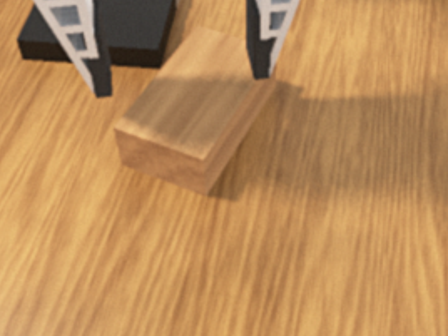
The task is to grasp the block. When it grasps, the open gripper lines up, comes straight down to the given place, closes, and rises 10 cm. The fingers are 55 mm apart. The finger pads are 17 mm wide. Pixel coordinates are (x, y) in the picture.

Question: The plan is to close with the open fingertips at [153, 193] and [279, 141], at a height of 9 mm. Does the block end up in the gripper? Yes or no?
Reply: No
